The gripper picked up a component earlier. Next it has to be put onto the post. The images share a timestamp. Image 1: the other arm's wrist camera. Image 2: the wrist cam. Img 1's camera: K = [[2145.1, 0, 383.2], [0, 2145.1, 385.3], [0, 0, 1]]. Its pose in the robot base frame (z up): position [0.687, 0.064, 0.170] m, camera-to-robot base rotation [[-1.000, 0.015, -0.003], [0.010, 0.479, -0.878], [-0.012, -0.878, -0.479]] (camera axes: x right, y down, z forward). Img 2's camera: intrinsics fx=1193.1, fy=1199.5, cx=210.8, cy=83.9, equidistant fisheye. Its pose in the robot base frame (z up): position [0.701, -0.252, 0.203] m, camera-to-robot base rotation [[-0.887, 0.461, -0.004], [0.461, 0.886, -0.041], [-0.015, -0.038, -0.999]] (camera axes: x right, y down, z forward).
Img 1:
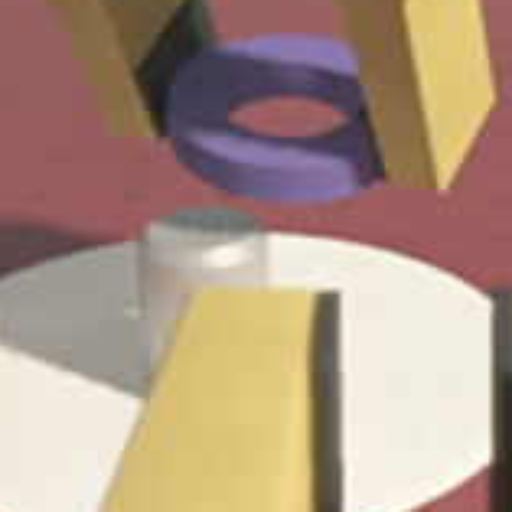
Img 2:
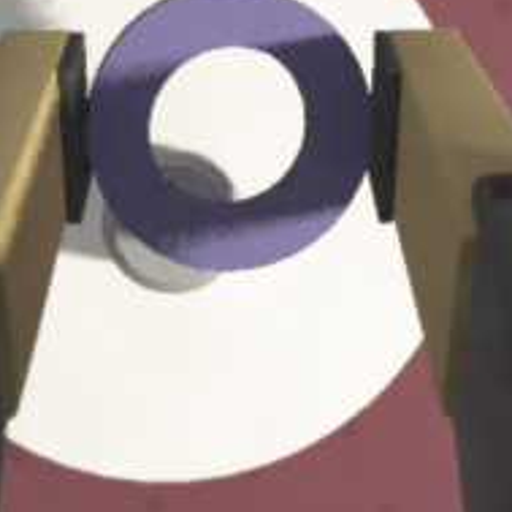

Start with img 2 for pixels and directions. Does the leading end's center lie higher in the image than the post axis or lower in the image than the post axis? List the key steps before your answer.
Leading end at [225, 122], post at [172, 224]
Gap along the axis ≈ 11.6 mm
Pushed straight on, it lands at [226, 123]
Its miss has a component of 101.0 px toward the top of the picture
Scale that way ≈ 6.94 px/mm
Offset = 101.0 / 6.94 = 14.6 mm
Answer: Higher

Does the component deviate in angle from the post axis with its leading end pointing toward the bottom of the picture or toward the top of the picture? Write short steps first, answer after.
Leading end at [225, 122]
10 mm back along its center line: [236, 135]
If it were straight, that would be at [225, 122]
The difference has a component of 12.8 px toward the bottom of the picture
At about 7.94 px/mm, that's 12.8 / 7.94 = 1.6 mm
Its back end leans asin(1.6 / 10) = 9° that way, so its leading end points toward the top of the picture
Answer: Up

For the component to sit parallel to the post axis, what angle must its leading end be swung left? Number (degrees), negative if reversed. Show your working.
Leading end at [225, 122]
10 mm back along its center line: [236, 135]
If it were straight, that would be at [225, 122]
The difference has a component of 10.8 px right
At about 7.9 px/mm, that's 10.8 / 7.9 = 1.4 mm
Its back end leans asin(1.4 / 10) = 8° that way, so its leading end points left
Answer: -8

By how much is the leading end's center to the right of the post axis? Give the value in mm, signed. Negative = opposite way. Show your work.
Leading end at [225, 122], post at [172, 224]
Gap along the axis ≈ 11.6 mm
Pushed straight on, it lands at [226, 123]
Its miss has a component of 54.1 px right
Scale that way ≈ 6.91 px/mm
Offset = 54.1 / 6.91 = 7.8 mm
Answer: 7.8
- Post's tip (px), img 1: [201, 227]
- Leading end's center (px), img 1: [288, 135]
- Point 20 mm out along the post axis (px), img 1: [194, 107]
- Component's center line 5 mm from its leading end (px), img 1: [288, 108]
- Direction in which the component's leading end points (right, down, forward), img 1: [-0.04, 0.76, 0.65]
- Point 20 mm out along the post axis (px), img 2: [164, 236]
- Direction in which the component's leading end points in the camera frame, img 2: [-0.12, -0.12, 0.98]
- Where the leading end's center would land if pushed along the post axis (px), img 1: [290, 202]

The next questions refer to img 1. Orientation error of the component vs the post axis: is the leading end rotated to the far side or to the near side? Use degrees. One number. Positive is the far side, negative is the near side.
12

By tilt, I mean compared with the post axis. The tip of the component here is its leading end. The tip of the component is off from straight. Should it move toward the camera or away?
toward
